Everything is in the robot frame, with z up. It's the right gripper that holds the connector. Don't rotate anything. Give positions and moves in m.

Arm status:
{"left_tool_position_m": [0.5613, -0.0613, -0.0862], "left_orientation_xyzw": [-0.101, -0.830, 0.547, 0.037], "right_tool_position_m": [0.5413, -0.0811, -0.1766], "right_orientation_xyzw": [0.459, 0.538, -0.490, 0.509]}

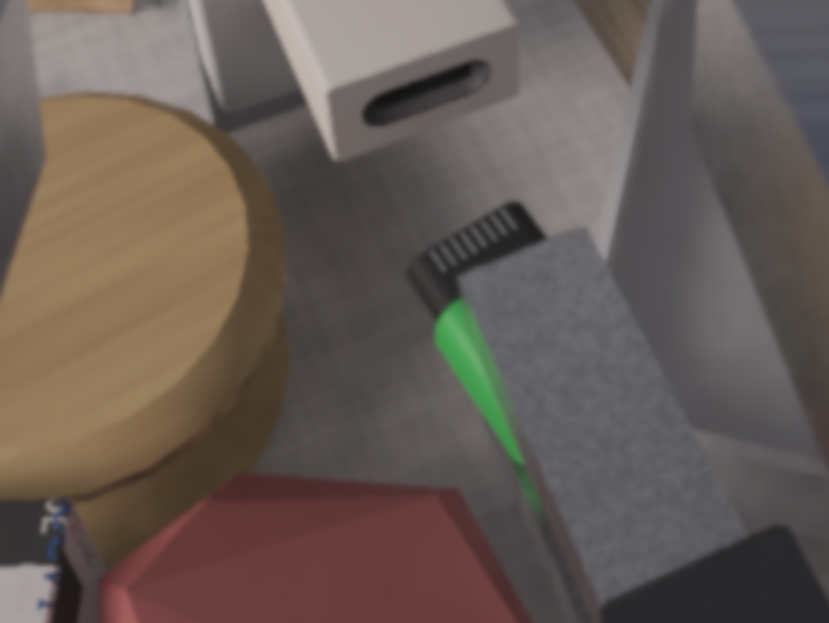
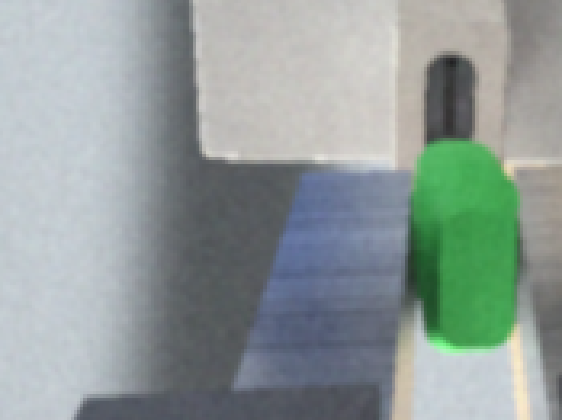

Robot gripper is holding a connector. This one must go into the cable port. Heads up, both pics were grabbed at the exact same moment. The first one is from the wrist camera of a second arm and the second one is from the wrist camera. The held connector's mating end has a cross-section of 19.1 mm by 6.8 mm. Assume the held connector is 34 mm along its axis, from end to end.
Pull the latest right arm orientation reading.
[0.459, 0.538, -0.490, 0.509]
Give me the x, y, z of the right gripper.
[0.5413, -0.0811, -0.1766]
